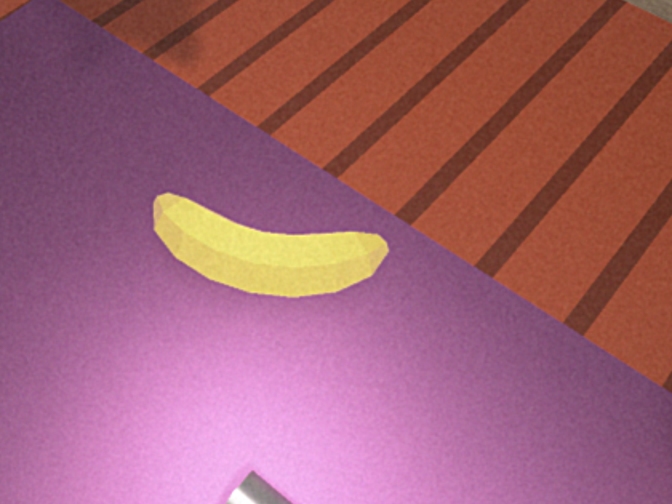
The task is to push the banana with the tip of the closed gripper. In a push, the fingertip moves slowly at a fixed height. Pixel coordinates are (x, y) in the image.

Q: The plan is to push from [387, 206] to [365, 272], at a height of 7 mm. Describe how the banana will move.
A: It slides, and turns clockwise by about 20° (seen from above).
